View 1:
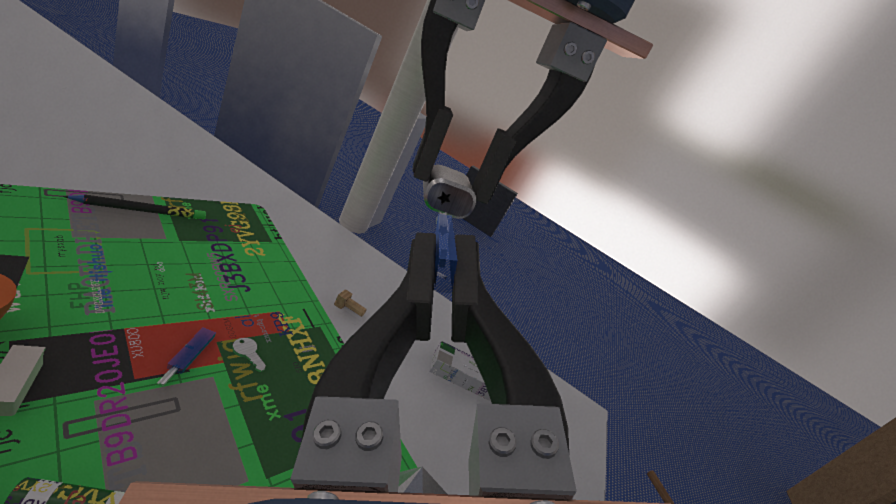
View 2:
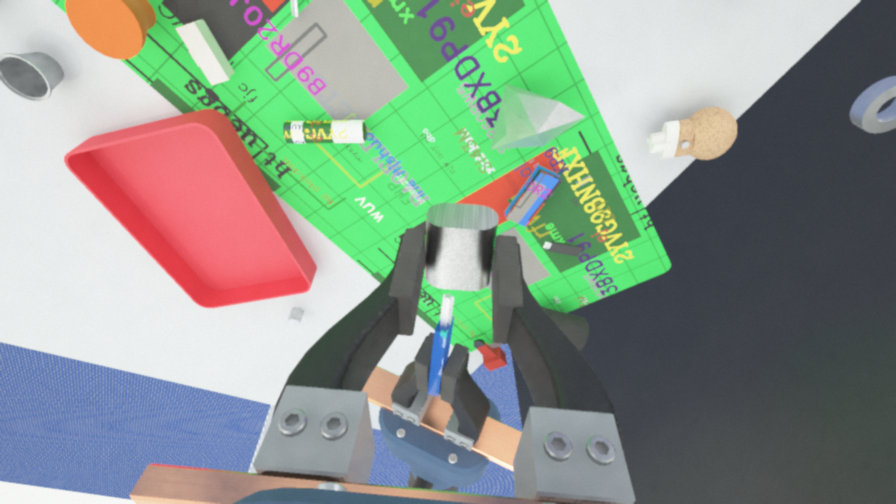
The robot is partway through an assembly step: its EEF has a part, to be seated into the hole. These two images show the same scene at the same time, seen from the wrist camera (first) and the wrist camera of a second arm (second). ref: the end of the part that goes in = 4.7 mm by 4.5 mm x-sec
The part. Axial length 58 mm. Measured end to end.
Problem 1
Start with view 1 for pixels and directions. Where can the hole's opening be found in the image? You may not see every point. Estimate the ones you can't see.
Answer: (444, 198)
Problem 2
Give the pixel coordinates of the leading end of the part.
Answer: (442, 215)
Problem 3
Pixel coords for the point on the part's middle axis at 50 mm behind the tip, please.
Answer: (445, 264)
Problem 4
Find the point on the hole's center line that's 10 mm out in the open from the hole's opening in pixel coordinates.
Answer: (445, 205)
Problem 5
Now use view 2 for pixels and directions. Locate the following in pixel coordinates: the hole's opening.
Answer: (449, 277)
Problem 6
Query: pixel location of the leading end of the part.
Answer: (448, 296)
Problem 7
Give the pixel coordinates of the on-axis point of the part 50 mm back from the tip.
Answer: (437, 375)
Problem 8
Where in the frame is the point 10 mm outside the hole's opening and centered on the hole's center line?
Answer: (448, 297)
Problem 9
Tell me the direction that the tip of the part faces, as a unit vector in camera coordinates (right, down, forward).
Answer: [0.10, -0.81, -0.58]
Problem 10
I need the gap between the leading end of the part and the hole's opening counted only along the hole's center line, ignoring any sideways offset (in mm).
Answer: 13.0 mm
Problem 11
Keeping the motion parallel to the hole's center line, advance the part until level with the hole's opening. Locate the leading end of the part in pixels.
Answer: (449, 270)
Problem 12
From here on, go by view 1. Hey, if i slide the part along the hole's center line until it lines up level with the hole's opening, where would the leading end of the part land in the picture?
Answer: (440, 205)
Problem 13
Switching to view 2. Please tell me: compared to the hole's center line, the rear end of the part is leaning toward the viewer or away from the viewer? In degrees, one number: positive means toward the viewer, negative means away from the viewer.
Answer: 1
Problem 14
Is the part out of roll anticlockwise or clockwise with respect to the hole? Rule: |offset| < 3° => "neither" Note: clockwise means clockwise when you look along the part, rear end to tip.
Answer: anticlockwise
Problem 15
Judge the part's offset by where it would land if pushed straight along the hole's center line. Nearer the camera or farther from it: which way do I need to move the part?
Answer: Nearer the camera.
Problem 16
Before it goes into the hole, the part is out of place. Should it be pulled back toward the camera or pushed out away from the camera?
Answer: Pulled back
